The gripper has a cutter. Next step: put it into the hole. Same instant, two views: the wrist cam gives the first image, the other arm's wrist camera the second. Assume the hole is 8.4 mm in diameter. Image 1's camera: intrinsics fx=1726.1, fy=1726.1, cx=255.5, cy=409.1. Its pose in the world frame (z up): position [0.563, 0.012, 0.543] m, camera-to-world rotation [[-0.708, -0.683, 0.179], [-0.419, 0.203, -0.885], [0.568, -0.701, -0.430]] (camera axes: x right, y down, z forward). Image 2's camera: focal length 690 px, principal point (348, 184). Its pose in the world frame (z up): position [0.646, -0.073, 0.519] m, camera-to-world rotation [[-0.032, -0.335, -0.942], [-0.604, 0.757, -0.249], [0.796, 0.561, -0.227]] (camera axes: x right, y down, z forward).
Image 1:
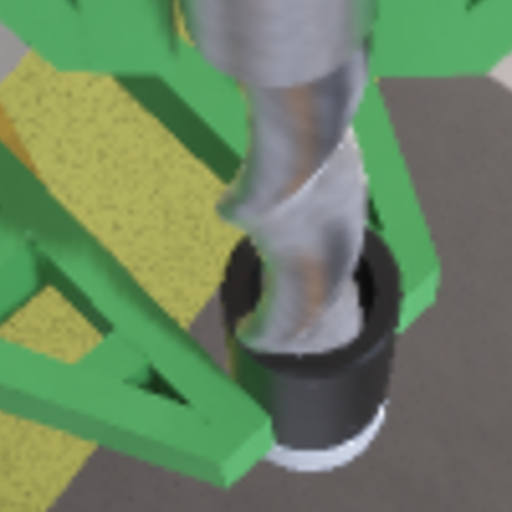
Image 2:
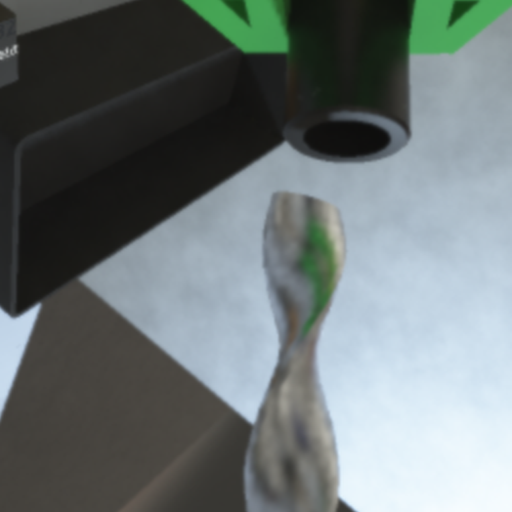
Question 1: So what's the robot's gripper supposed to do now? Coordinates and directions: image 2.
Move the cutter 3.6 mm right and 2.8 mm closer to the camera. Then guide it straight in.
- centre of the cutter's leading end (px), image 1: (298, 327)
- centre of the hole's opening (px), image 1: (311, 289)
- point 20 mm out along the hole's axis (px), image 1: (315, 165)
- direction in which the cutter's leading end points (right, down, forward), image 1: [0.04, 0.28, 0.96]
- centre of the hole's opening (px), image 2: (347, 139)
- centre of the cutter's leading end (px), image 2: (306, 203)
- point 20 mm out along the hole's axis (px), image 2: (343, 355)
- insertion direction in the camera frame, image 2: [0.01, -0.93, 0.37]
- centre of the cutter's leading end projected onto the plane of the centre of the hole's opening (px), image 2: (308, 150)
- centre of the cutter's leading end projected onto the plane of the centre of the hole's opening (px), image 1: (298, 354)
